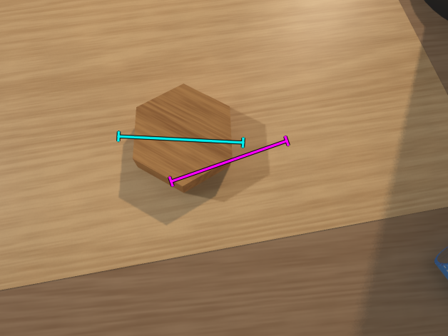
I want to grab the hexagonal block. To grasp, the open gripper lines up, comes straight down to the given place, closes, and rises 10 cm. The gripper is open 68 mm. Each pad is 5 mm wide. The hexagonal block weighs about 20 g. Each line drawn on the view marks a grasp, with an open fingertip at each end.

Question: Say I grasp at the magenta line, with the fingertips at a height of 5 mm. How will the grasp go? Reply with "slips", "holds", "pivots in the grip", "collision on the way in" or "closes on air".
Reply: collision on the way in
